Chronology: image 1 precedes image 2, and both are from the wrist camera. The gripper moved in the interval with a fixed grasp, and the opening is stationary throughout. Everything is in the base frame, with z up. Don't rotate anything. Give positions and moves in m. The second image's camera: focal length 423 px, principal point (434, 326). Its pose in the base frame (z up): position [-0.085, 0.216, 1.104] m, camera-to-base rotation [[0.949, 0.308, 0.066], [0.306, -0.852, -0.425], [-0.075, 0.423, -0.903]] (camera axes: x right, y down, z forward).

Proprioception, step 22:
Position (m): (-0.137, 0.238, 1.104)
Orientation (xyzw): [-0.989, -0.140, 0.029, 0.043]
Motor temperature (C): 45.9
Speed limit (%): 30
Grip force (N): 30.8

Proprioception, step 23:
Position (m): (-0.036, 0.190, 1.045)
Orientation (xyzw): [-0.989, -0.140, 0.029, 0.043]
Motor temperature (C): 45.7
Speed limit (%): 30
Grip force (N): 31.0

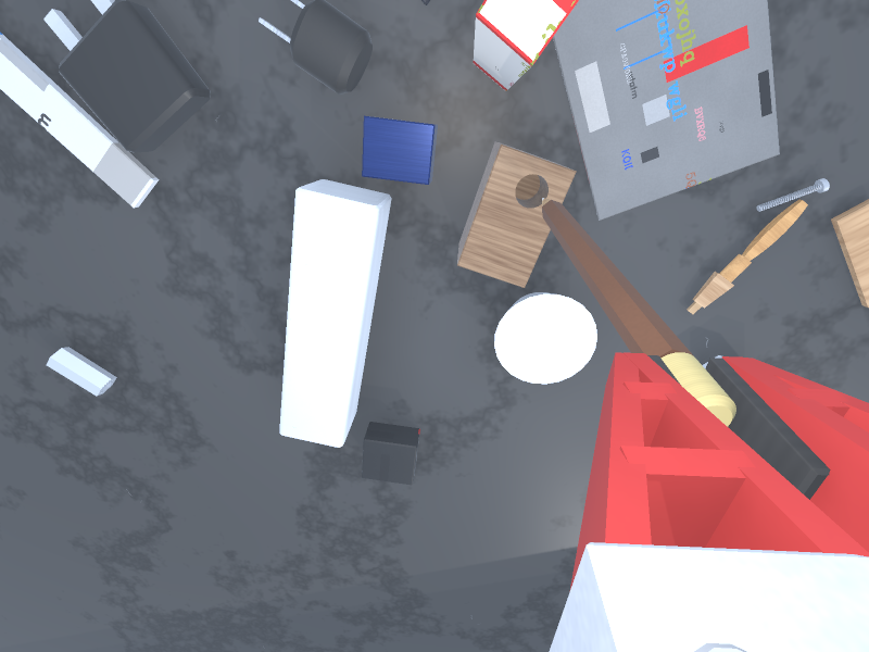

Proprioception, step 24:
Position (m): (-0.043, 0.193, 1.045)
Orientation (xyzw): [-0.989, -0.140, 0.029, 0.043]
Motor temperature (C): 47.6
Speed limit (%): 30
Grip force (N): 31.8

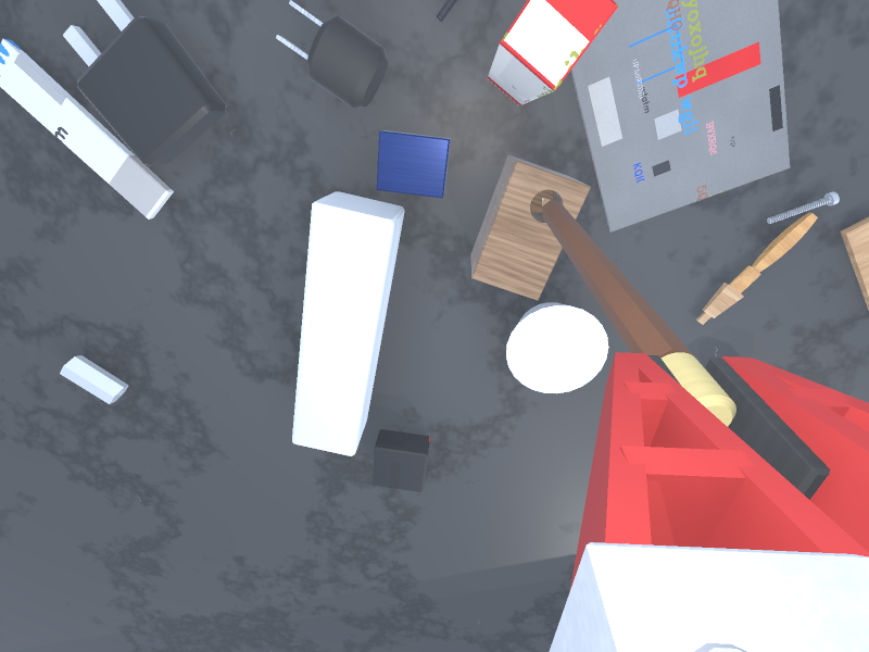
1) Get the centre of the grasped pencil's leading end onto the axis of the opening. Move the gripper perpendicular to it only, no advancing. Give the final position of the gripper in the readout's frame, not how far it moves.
(-0.040, 0.191, 1.045)

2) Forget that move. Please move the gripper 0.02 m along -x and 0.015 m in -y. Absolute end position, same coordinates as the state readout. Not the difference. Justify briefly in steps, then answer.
Now at (-0.043, 0.193, 1.045)
Move by (-0.020, -0.015, 0.000)
x: -0.043 - 0.020 = -0.063
y: 0.193 - 0.015 = 0.178
z: 1.045 + 0.000 = 1.045
Answer: (-0.063, 0.178, 1.045)

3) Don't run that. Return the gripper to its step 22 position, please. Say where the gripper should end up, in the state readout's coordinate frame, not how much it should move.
(-0.137, 0.238, 1.104)
